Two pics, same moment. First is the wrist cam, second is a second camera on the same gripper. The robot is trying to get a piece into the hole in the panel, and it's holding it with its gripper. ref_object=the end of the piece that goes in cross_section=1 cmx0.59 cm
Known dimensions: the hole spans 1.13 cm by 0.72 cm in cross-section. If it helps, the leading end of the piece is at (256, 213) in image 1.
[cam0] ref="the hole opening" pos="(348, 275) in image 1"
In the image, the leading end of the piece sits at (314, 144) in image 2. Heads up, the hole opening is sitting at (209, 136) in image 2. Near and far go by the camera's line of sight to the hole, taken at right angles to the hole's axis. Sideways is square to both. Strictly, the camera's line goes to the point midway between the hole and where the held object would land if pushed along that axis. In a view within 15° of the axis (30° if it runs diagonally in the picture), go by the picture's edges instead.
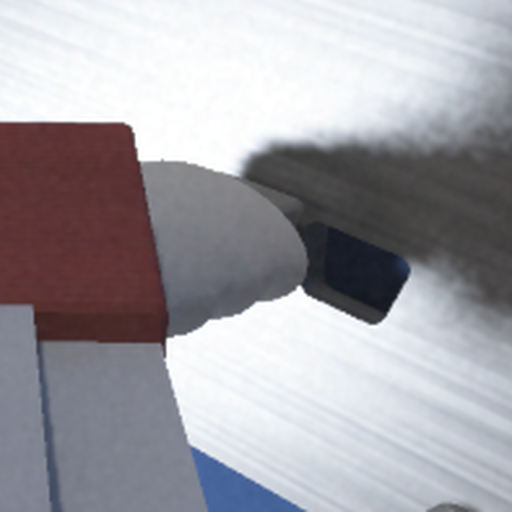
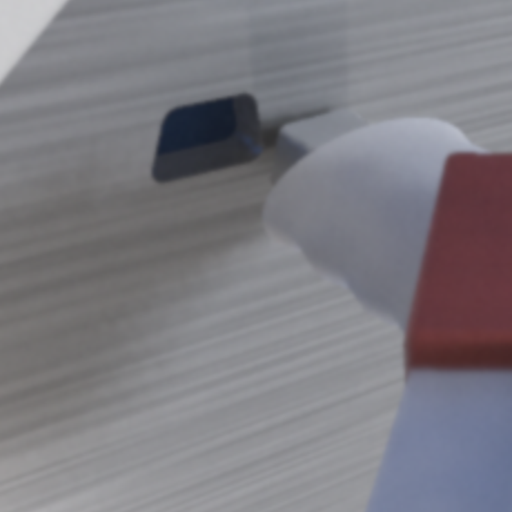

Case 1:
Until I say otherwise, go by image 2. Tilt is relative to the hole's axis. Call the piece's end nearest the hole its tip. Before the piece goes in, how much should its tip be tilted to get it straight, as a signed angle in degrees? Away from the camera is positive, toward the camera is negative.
-2°
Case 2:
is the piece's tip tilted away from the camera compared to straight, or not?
yes
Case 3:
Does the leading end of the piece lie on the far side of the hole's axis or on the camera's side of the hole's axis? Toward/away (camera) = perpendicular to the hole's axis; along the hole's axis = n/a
Far side
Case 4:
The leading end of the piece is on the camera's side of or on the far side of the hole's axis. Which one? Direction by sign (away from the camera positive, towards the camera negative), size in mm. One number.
9.0
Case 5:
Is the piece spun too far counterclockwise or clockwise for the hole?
Counterclockwise
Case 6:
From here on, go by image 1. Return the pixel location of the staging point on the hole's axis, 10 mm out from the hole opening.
(290, 292)
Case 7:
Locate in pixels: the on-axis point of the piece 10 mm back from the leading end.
(193, 232)
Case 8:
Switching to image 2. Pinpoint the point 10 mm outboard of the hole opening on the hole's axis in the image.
(273, 190)
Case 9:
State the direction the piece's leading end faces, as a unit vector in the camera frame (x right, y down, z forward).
[-0.67, -0.49, 0.55]
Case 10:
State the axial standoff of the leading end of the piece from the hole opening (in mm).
1.4 mm
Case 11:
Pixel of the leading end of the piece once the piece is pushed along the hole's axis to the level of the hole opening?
(305, 137)
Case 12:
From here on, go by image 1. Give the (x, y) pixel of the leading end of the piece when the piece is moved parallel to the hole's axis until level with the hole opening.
(264, 211)
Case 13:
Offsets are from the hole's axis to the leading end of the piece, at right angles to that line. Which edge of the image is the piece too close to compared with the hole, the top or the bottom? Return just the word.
top
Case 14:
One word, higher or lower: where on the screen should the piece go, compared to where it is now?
lower
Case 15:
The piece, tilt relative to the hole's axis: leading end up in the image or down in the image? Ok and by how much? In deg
Up, 3°
